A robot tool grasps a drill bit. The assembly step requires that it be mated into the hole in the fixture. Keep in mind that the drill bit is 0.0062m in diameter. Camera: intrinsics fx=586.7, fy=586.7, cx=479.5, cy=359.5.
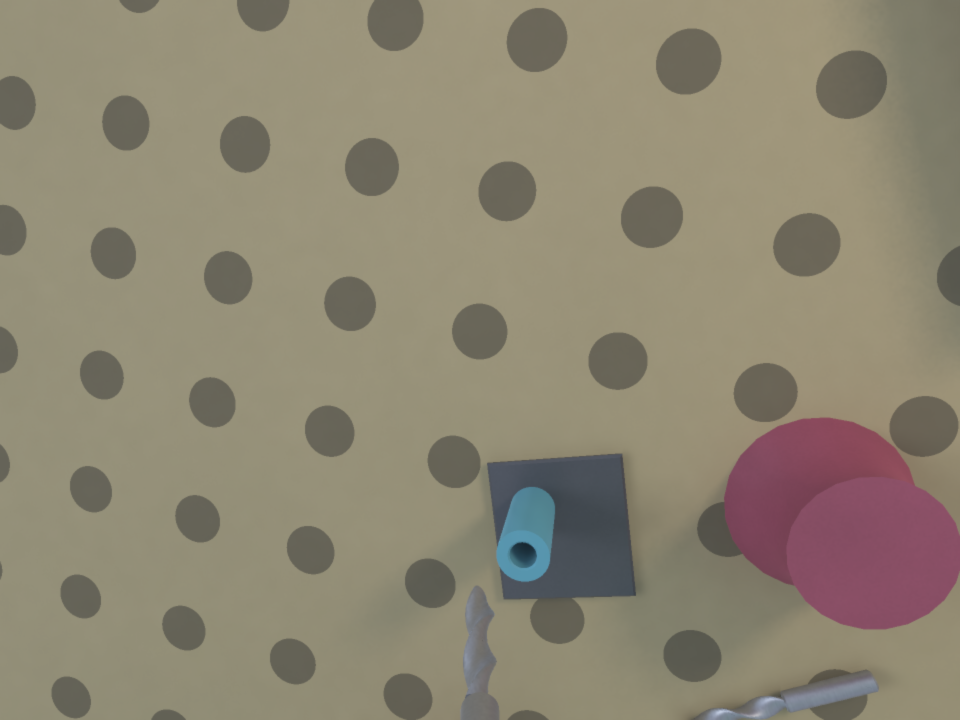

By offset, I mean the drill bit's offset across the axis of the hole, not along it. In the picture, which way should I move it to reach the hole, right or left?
right
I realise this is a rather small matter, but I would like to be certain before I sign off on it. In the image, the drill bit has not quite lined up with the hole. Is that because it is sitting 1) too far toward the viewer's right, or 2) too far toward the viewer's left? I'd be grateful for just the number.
2
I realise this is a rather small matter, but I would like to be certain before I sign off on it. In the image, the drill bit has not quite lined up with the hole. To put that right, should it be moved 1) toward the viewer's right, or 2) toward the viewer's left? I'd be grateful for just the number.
1
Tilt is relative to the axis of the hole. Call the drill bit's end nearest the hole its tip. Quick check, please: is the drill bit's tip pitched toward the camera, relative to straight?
No
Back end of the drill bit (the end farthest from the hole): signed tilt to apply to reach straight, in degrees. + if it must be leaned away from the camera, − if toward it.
2°
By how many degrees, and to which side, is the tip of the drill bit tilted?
9° to the left
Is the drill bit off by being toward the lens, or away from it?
Toward the lens, 3 mm.
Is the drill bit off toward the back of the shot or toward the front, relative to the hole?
Toward the front
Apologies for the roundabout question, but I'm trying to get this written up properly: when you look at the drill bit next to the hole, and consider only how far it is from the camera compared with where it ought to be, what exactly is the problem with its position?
It's too close to the camera
